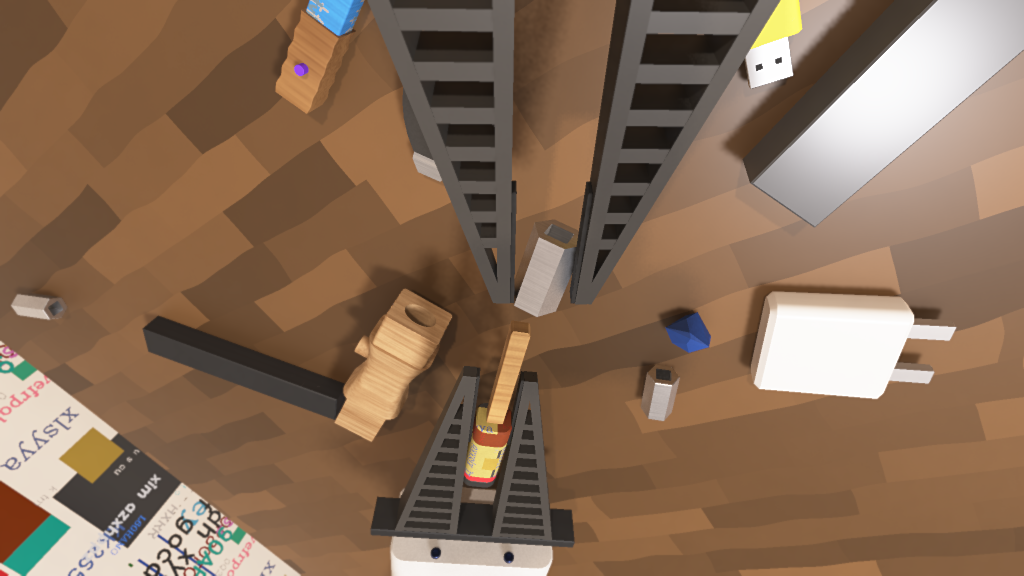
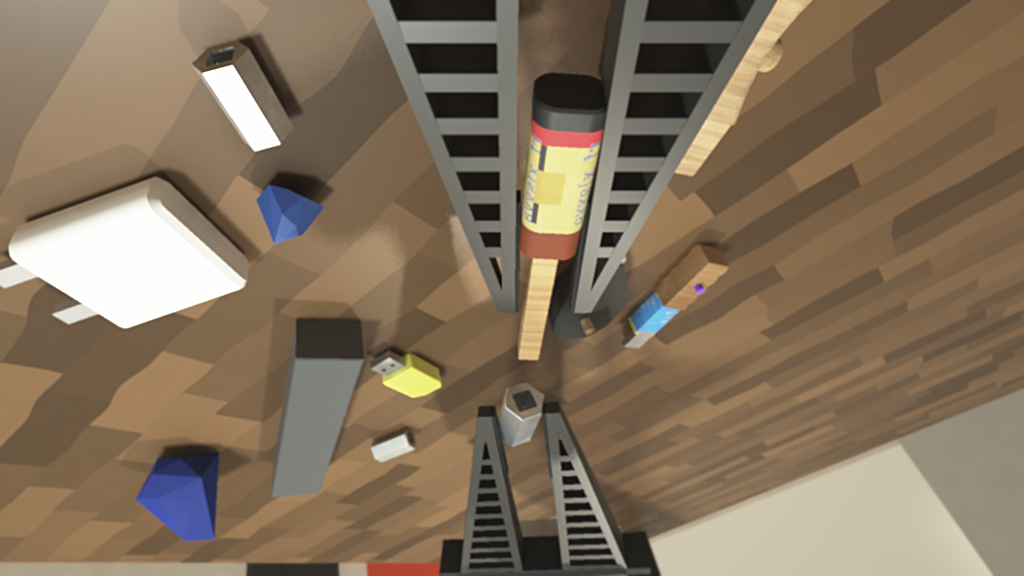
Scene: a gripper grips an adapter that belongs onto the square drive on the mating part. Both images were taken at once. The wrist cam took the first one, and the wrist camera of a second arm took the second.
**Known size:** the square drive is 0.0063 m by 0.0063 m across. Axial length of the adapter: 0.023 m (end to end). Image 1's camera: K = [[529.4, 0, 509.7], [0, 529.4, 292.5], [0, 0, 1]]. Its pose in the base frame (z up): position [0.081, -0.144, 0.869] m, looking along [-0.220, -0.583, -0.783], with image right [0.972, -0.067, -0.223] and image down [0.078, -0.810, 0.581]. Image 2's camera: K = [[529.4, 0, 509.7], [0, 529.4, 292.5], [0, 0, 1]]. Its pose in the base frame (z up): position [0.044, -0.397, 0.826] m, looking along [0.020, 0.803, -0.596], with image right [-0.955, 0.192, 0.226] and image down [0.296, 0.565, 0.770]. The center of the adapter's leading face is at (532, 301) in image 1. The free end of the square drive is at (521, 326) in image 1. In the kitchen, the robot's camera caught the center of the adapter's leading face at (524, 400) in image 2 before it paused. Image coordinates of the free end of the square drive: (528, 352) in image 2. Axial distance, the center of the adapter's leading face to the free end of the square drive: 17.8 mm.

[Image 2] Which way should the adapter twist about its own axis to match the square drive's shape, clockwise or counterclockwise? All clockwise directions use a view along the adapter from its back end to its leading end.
counterclockwise

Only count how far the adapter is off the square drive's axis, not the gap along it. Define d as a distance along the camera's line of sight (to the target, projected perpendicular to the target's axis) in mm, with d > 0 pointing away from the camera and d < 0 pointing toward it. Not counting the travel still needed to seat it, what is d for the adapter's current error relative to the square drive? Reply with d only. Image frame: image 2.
-7.0

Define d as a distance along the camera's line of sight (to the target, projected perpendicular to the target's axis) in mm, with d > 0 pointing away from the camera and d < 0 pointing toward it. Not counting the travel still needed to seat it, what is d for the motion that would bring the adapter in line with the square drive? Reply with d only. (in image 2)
7.0

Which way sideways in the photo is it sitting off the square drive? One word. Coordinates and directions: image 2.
right

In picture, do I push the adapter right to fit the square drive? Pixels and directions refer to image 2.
No

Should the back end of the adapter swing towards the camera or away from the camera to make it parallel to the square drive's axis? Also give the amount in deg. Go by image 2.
towards, 2°

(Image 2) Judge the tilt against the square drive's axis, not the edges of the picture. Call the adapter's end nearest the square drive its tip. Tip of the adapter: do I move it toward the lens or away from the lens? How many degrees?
Away from the lens, 2°
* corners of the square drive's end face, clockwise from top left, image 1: (513, 320), (529, 322), (529, 333), (513, 331)
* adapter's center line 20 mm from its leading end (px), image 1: (555, 244)
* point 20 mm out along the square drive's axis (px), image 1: (535, 279)
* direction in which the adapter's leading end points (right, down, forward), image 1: [-0.27, 0.76, 0.59]
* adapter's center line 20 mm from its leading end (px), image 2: (515, 424)
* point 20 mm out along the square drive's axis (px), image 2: (522, 385)
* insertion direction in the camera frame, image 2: [0.07, -0.65, -0.76]
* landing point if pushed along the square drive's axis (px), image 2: (529, 372)
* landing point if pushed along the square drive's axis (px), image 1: (520, 343)

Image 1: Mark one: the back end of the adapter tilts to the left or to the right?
right

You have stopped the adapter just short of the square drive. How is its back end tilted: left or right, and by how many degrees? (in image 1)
Right, 4°
